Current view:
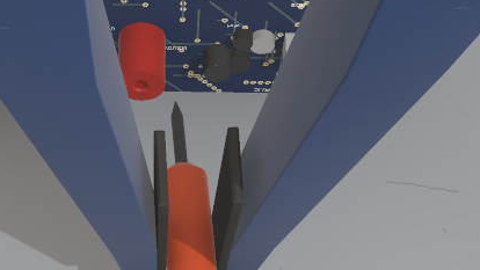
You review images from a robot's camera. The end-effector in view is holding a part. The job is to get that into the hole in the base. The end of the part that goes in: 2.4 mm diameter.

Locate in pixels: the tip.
[175, 101]
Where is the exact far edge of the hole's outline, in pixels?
[140, 90]
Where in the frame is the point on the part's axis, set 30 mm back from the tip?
[188, 239]
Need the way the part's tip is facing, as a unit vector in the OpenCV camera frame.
[-0.07, -0.90, 0.43]
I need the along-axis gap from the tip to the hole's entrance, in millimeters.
4.4 mm
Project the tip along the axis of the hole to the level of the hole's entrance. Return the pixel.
[175, 82]
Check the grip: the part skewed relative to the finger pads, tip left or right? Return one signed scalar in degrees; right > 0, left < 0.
-1
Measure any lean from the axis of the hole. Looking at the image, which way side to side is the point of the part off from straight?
Left
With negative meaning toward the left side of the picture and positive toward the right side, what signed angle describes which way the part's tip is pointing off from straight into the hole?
-5°
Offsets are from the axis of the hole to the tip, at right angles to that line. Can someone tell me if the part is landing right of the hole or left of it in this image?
It's landing right of it.
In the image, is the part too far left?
No
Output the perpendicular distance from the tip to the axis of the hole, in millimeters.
6.9 mm
